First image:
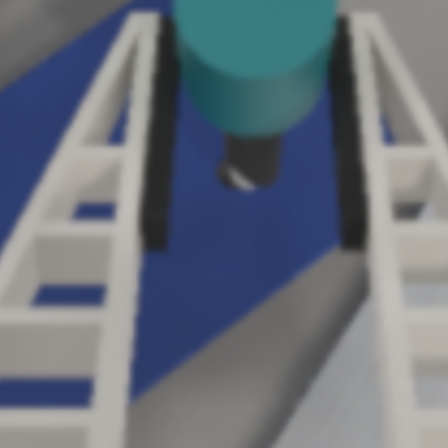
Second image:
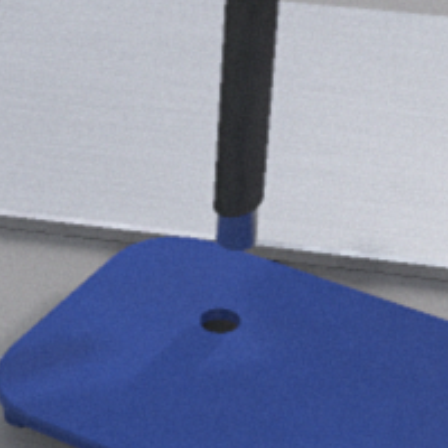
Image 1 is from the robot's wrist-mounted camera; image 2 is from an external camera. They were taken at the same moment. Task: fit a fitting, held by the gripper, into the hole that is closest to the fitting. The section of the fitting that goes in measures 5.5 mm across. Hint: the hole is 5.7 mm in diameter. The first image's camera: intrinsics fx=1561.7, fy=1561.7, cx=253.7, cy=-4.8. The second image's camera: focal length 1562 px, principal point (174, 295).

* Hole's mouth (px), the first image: (236, 170)
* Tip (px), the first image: (250, 168)
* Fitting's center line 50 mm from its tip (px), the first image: (254, 46)
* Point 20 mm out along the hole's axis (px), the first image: (234, 125)
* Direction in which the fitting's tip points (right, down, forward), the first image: [-0.01, 0.35, 0.94]
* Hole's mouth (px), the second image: (219, 320)
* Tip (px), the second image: (236, 240)
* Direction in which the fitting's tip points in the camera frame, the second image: [-0.03, 0.82, 0.57]
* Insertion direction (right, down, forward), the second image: [0.00, 0.81, 0.59]
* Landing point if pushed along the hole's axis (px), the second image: (234, 307)
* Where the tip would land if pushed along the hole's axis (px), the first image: (251, 191)
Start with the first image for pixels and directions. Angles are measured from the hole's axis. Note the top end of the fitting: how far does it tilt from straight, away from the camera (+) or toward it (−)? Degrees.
-2°
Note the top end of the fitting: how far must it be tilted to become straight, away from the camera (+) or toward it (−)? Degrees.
2°
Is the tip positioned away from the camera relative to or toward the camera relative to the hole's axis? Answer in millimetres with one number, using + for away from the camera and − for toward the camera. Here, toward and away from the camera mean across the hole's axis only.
-3
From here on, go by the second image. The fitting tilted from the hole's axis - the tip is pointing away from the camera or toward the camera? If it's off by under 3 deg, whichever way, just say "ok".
ok
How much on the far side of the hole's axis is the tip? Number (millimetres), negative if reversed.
3
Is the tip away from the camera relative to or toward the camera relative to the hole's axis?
Away
